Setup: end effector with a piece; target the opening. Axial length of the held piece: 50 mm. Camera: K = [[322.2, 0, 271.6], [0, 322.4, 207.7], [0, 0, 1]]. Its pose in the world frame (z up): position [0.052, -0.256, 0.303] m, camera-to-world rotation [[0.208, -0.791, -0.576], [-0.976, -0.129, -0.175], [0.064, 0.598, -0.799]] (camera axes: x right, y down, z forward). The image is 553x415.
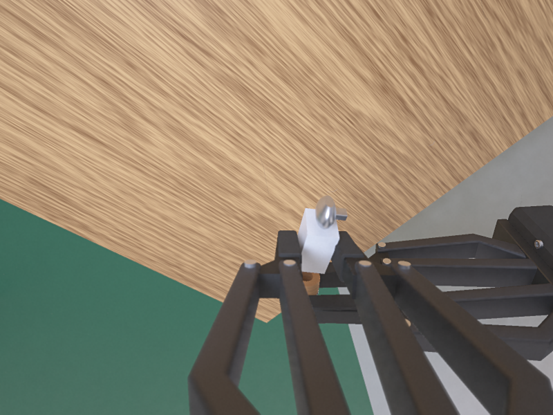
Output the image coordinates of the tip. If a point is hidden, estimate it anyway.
(305, 267)

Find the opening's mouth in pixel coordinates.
(305, 276)

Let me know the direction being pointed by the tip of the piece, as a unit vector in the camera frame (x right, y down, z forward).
[-0.14, 0.72, 0.68]

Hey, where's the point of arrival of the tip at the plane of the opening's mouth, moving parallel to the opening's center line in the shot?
(305, 276)

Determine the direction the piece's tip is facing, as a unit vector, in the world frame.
[-0.99, -0.08, -0.12]

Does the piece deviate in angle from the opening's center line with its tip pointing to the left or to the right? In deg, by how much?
Left, 9 deg

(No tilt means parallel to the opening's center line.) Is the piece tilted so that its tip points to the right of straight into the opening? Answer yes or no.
no

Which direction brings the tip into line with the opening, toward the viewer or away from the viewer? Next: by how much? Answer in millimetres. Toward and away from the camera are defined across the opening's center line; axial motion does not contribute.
Away, 0.3 mm

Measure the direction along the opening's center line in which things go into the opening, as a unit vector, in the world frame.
[-0.98, -0.20, 0.07]

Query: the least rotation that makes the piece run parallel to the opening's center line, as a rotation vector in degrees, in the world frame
[-2, 11, 7]

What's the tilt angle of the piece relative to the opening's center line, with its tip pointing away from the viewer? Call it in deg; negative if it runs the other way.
10

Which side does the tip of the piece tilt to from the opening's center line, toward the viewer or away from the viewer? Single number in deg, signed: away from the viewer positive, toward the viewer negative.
10

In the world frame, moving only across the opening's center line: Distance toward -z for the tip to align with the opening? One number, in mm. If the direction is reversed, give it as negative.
0.2

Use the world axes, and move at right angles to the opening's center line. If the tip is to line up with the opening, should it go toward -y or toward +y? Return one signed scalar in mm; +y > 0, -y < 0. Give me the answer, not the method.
-0.4

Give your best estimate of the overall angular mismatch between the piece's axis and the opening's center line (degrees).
13 deg
